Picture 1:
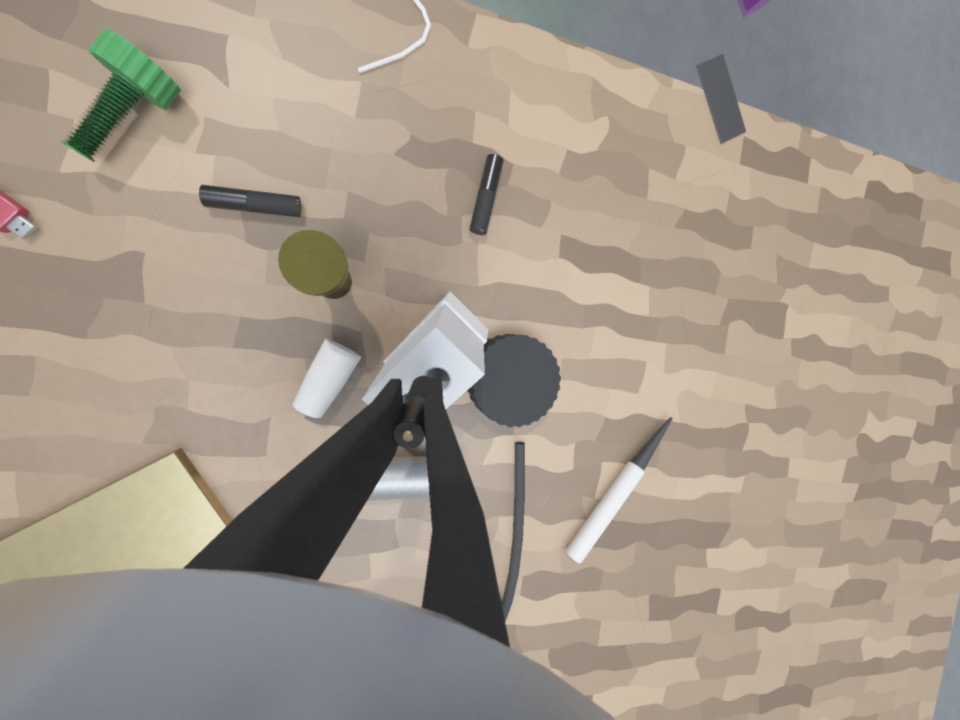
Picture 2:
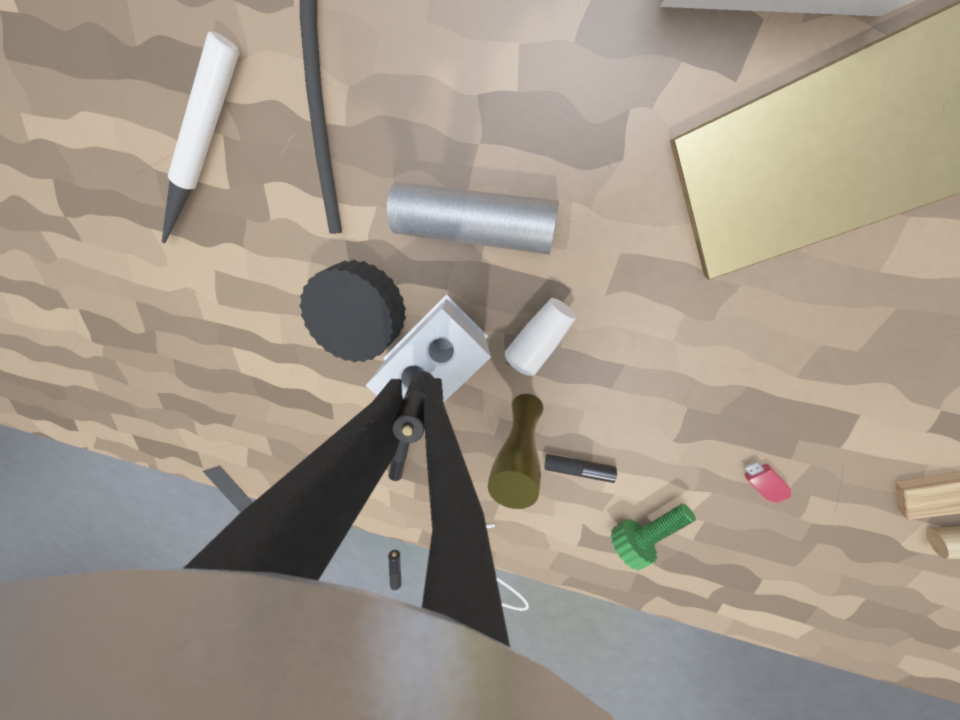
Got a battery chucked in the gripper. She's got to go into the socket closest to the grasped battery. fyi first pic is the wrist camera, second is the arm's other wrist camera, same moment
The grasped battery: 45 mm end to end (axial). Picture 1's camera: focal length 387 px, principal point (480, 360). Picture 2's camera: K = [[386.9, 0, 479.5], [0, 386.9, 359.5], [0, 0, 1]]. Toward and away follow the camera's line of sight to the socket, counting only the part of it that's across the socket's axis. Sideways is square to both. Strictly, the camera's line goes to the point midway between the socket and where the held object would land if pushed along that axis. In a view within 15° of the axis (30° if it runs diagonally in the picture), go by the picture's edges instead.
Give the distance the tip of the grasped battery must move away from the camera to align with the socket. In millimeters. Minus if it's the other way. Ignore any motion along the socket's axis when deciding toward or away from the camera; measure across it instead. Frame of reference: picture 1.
-1.6

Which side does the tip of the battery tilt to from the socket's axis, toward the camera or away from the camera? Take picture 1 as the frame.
away
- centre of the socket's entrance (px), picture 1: (437, 380)
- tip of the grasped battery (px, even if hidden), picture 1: (423, 386)
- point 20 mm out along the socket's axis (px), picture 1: (432, 399)
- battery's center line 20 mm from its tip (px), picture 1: (417, 405)
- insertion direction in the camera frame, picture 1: [-0.01, -0.34, 0.94]
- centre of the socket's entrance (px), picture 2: (413, 378)
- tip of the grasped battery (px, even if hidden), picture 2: (423, 382)
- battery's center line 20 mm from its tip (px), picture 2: (417, 400)
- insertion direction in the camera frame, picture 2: [-0.05, -0.24, 0.97]
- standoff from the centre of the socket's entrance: 6.6 mm
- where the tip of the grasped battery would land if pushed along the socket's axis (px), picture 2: (424, 377)
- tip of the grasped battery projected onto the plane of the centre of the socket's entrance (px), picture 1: (425, 380)

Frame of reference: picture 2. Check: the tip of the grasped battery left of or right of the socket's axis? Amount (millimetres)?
4.7 mm right
